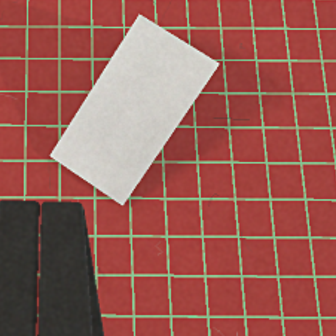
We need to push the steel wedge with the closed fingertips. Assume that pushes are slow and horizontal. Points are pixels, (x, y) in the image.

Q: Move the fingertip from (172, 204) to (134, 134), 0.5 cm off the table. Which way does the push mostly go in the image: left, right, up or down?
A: up

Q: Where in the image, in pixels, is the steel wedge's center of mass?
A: (139, 94)

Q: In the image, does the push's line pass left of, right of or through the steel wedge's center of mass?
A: Left of it

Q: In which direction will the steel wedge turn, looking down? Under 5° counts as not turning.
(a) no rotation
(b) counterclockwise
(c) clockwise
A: c
